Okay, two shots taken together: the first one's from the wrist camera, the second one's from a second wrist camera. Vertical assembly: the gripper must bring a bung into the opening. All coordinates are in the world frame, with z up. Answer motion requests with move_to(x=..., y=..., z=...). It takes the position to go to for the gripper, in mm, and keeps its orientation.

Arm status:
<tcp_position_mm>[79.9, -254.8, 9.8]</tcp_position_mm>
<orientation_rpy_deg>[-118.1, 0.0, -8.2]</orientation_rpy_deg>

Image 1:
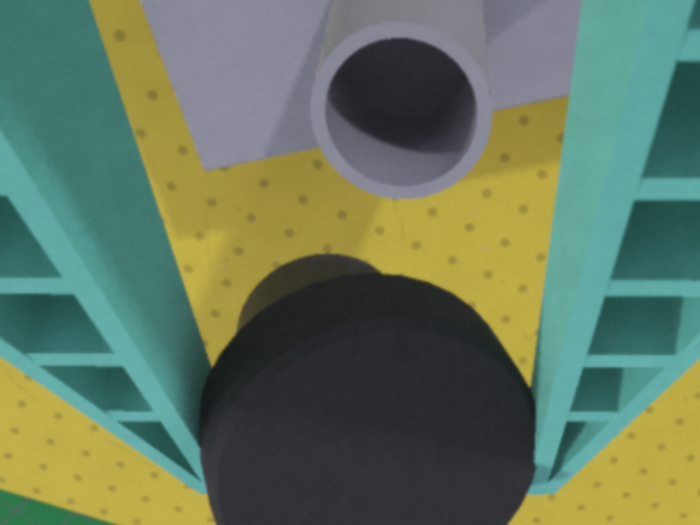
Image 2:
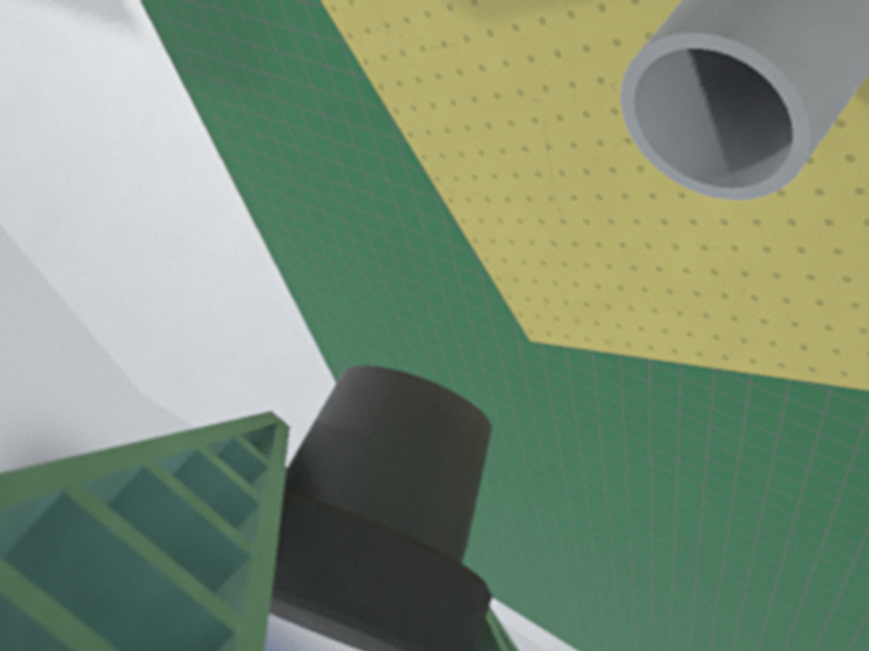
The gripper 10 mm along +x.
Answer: move_to(x=89.9, y=-254.8, z=9.8)

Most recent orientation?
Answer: [-118.1, 0.0, -8.2]
